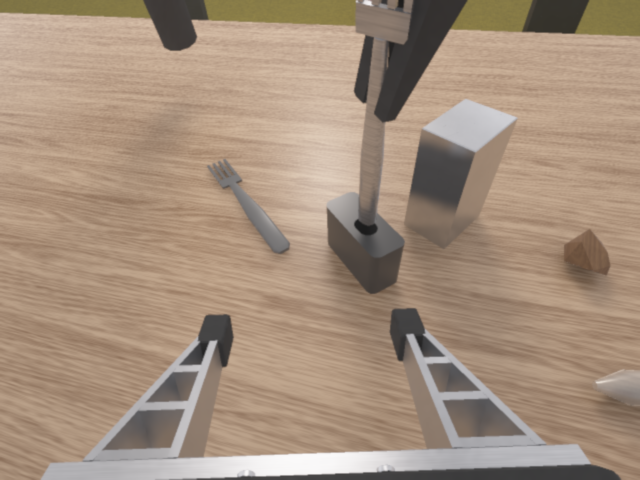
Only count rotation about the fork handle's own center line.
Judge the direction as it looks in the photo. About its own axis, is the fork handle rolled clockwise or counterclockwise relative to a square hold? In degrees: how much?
30 degrees counterclockwise
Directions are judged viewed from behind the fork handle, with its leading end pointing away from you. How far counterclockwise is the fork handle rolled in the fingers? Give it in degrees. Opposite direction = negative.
30
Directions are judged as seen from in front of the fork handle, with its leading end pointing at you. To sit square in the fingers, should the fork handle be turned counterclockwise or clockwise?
Counterclockwise
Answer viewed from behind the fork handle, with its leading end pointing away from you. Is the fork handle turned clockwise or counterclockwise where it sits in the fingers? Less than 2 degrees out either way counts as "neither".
Counterclockwise
